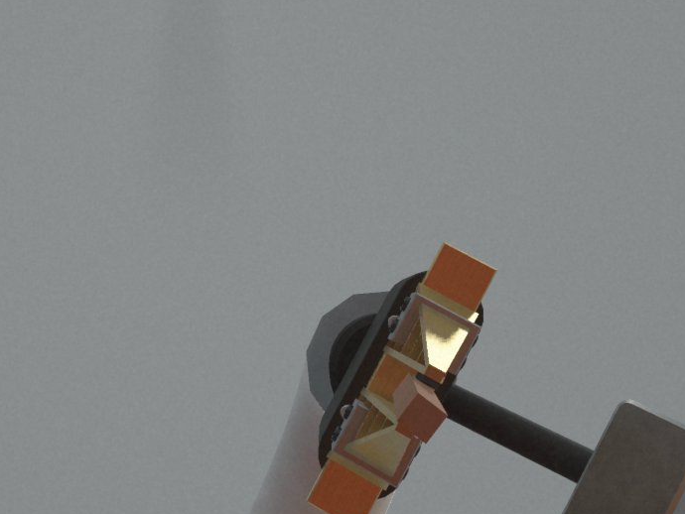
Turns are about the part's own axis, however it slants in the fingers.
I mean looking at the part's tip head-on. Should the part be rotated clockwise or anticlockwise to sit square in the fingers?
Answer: anticlockwise

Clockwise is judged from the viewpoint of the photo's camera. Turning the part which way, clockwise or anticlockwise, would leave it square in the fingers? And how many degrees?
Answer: anticlockwise, 9 deg

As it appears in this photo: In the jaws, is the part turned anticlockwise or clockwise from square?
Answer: clockwise
